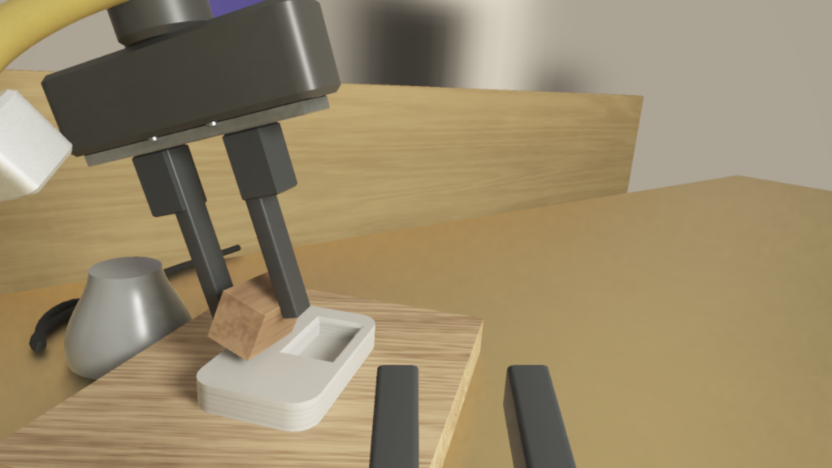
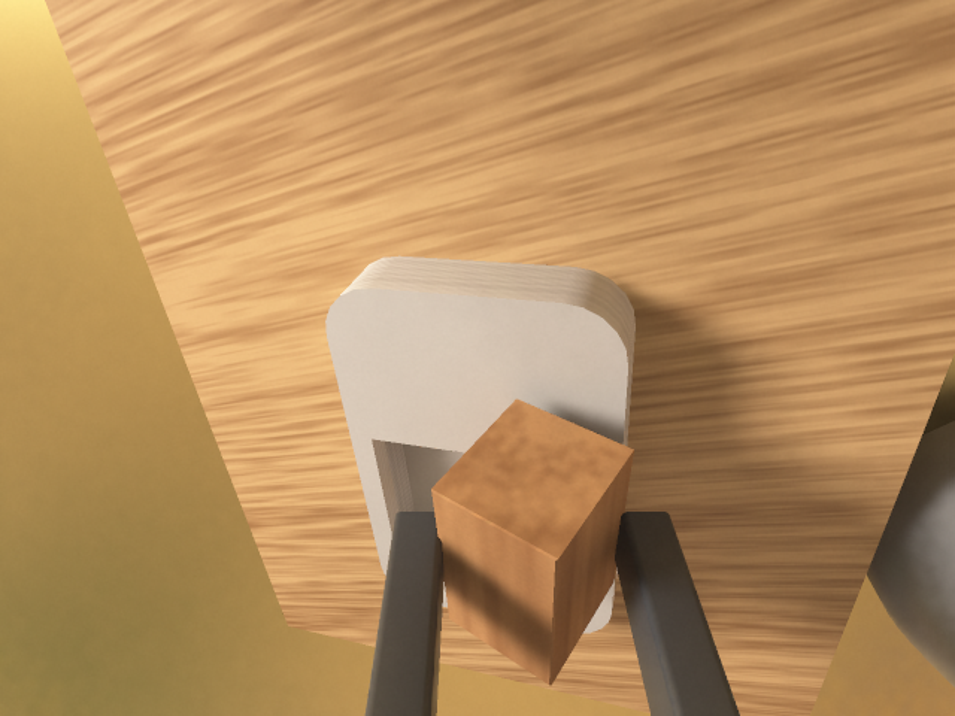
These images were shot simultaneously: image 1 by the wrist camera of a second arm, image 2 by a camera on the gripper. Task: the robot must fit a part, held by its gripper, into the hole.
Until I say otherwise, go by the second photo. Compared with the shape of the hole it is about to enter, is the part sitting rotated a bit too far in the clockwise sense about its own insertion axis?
Yes

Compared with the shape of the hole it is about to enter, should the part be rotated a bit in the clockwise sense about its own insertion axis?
No

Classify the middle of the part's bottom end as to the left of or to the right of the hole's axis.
Right

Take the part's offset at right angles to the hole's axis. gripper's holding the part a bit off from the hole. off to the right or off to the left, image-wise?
to the right

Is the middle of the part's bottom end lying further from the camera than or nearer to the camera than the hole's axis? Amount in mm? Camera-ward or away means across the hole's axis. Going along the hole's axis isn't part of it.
Nearer, 28.9 mm

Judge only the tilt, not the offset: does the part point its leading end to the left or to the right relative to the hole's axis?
Right

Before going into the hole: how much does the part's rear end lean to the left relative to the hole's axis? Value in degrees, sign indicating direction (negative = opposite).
18

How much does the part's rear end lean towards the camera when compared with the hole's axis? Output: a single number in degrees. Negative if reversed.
-9

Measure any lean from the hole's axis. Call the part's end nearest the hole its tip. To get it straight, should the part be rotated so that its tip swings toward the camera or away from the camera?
Away from the camera
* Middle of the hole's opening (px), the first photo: [325, 337]
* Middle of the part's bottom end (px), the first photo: [251, 334]
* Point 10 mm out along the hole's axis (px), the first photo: [325, 320]
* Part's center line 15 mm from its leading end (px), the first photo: [261, 310]
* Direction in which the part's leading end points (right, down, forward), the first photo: [-0.39, 0.87, 0.29]
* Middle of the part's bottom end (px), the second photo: [568, 494]
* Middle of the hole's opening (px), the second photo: [442, 520]
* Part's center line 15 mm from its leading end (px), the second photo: [529, 547]
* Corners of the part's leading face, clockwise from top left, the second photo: [517, 397], [635, 448], [614, 580], [518, 528]
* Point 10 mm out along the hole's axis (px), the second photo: [428, 553]
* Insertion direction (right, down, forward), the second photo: [0.28, -0.55, 0.79]
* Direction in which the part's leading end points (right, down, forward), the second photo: [0.58, -0.54, 0.61]
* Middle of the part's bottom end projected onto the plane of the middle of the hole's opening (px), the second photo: [573, 474]
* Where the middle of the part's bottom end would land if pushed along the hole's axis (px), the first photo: [252, 344]

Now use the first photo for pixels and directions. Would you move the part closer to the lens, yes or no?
No

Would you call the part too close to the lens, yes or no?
Yes

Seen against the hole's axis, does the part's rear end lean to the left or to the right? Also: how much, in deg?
Right, 19°

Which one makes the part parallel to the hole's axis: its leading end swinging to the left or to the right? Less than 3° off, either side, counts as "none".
Right
